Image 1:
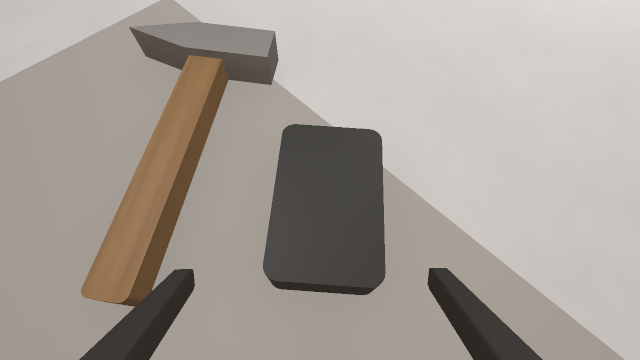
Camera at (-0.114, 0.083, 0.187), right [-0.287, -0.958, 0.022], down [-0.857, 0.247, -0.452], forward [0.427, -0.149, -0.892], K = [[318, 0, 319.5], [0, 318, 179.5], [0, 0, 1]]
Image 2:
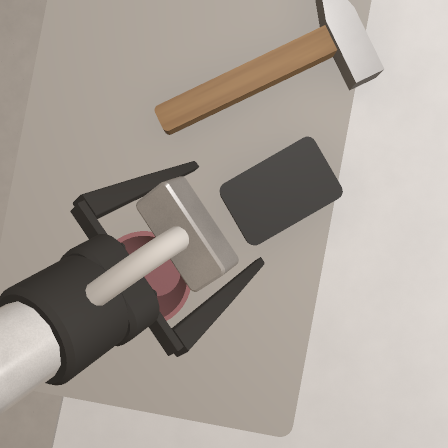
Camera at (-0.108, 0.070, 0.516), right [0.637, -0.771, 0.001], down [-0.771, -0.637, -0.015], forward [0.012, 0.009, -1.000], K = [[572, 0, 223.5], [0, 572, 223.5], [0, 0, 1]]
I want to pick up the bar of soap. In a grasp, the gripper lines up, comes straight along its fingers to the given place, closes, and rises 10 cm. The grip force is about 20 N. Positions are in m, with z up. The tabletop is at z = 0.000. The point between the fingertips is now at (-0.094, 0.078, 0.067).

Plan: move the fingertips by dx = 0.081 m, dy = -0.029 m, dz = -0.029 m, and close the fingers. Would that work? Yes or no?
No

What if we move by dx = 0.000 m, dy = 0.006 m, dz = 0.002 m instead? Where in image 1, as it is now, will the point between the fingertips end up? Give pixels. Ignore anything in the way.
(296, 282)

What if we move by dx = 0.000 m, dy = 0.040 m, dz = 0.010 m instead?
(189, 308)
